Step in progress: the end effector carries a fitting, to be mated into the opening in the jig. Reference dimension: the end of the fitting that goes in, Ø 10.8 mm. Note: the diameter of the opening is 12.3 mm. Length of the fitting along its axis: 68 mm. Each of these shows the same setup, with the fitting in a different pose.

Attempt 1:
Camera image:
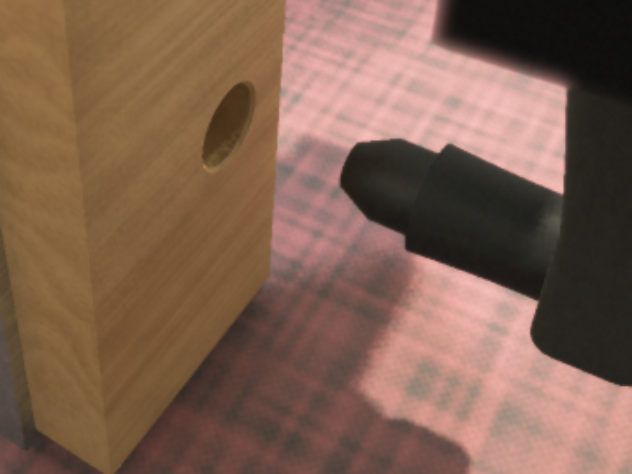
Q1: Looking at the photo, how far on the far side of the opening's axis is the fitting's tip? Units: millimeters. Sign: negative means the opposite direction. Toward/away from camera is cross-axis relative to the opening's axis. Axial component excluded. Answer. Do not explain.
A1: -2.0

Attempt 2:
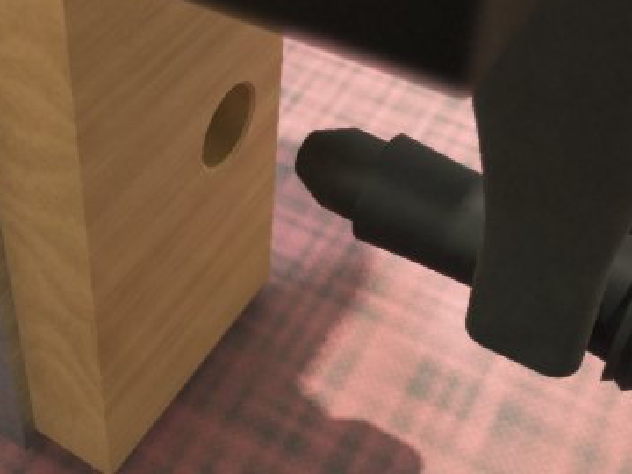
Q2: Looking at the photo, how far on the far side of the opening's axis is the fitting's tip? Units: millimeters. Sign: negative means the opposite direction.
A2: -3.0
